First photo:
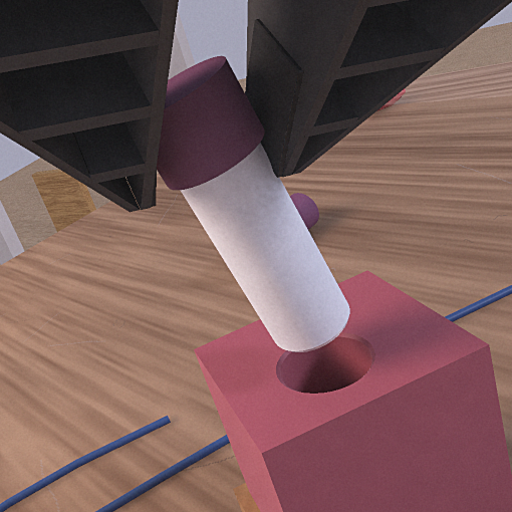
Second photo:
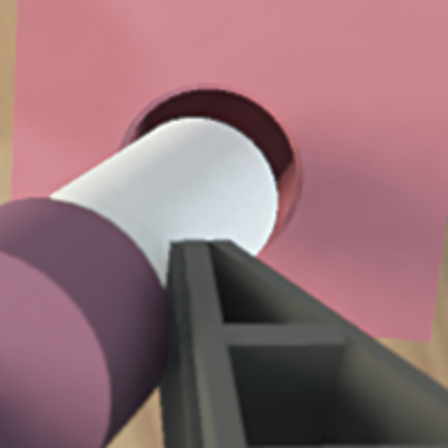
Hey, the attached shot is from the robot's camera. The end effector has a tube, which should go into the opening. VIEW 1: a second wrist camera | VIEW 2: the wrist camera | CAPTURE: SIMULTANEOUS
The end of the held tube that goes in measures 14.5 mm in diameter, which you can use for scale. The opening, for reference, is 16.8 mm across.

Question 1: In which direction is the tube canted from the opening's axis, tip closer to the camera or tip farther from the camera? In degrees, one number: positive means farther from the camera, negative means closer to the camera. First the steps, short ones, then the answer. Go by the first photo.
If it were straight, the tube would be seen about 58° from end-on
It's seen about 55° from end-on
Its rear end leans 58 - 55 = 3° closer to the camera, so its tip points farther from the camera
Answer: 3

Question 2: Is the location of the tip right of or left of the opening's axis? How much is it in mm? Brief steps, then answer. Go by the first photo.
Tip at [312, 326], opening at [324, 361]
Gap along the axis ≈ 7.7 mm
Pushed straight in, it lands at [323, 360]
Its miss has a component of 0.7 px left
Scale that way ≈ 5.59 px/mm
Offset = 0.7 / 5.59 = 0.1 mm
Answer: Left, 0.1 mm

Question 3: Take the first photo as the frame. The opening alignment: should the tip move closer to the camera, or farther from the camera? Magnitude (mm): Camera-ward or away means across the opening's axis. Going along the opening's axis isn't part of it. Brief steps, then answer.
The first photo: tip at [312, 326], opening at [324, 361]
The second photo: tip at [201, 195], opening at [208, 176]
Let g be the gap along the axis, d the offset away from the first photo's camera, and s the offset to the right in the first photo
s ≈ -0.1 mm
In the first photo it looks 6.4 mm out along the axis: 0.82 g + 0.58 d = 6.4
In the second photo it looks 1.8 mm out along the axis: 0.26 g - 0.96 d + 0.1 s = 1.8
Solving: g = 7.7 mm, d = 0.2 mm
Answer: Closer, 0.2 mm

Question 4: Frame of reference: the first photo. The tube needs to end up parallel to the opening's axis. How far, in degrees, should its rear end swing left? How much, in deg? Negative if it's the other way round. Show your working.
Tip at [312, 326]
30 mm back along its center line: [234, 191]
If it were straight, that would be at [267, 173]
The difference has a component of 36.6 px left
At about 6.32 px/mm, that's 36.6 / 6.32 = 5.8 mm
Its rear end leans asin(5.8 / 30) = 11° that way, so its tip points right
Answer: -11

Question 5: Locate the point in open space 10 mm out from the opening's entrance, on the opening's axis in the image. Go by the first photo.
[310, 316]

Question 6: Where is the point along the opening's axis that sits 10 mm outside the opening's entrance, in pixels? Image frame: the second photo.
[200, 204]

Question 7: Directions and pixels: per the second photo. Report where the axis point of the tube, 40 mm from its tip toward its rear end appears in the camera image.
[33, 335]

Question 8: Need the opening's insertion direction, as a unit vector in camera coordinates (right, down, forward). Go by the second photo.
[0.12, -0.34, 0.93]

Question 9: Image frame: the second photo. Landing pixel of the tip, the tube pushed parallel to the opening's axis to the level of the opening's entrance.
[208, 174]
